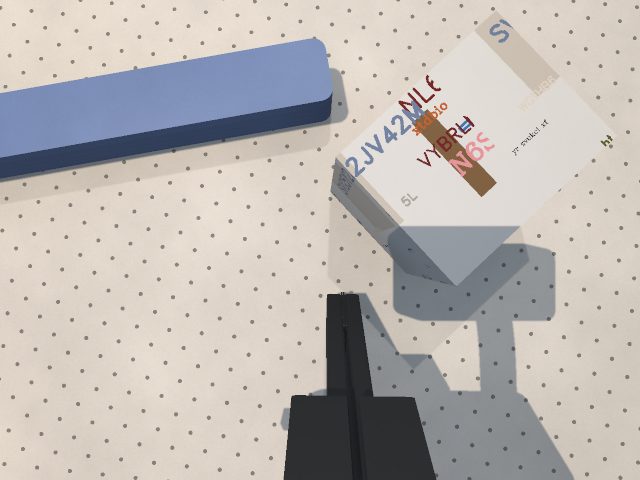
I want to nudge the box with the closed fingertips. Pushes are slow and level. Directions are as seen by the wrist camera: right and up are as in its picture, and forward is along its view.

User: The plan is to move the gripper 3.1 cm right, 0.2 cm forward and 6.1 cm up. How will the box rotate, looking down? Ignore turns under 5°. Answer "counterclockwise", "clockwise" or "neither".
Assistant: clockwise
